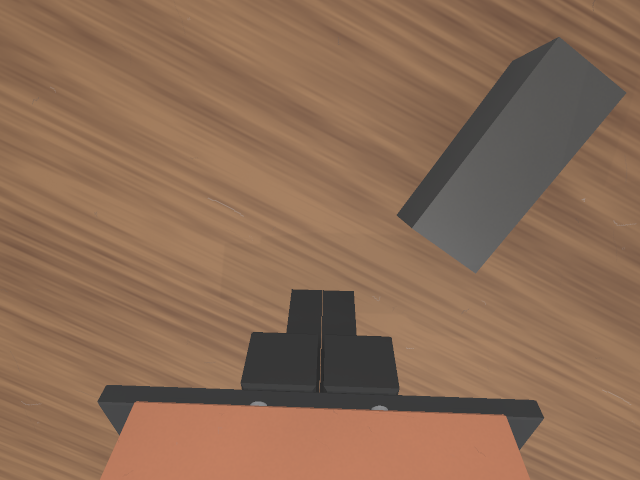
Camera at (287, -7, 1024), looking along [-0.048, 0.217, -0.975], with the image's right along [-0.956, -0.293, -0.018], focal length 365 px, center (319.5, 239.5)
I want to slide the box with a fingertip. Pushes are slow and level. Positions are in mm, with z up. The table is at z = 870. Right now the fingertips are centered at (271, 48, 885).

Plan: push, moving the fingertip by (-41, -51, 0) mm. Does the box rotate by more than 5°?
Yes

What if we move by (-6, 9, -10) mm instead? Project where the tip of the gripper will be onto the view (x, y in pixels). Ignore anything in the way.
(330, 316)

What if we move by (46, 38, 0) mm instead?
(192, 354)
